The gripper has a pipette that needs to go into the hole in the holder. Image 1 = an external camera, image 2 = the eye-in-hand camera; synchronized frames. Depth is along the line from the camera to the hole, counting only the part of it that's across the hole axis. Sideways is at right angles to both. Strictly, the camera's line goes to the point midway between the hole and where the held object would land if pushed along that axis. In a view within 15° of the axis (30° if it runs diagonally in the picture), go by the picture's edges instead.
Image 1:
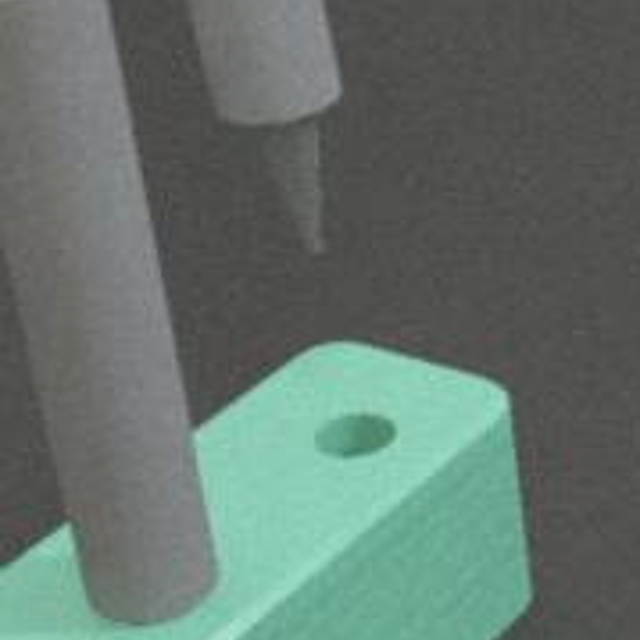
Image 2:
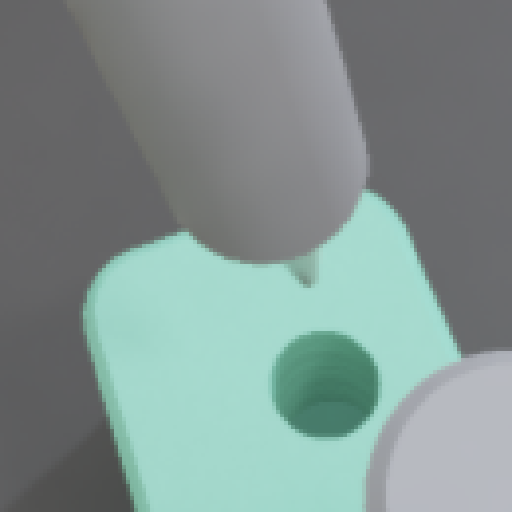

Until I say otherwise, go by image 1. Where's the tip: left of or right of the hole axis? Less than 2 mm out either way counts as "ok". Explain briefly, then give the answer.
Tip at [314, 250], hole at [355, 435]
Gap along the axis ≈ 27.6 mm
Pushed straight in, it lands at [344, 440]
Its miss has a component of 11.3 px left
Scale that way ≈ 8.35 px/mm
Offset = 11.3 / 8.35 = 1.4 mm
Answer: ok
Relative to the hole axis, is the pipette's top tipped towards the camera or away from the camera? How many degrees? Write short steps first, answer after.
Tip at [314, 250]
20 mm back along its center line: [278, 98]
If it were straight, that would be at [290, 102]
The difference has a component of 5.8 px away from the camera
At about 3.66 px/mm, that's 5.8 / 3.66 = 1.6 mm
Its top leans asin(1.6 / 20) = 5° that way, so its tip points towards the camera
Answer: away, 5°
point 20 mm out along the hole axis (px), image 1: [333, 300]
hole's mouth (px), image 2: [325, 384]
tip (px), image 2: [308, 277]
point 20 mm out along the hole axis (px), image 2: [313, 297]
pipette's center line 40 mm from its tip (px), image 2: [208, 22]
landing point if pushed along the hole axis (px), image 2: [324, 400]
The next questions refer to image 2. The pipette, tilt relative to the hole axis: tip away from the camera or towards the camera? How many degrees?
0°
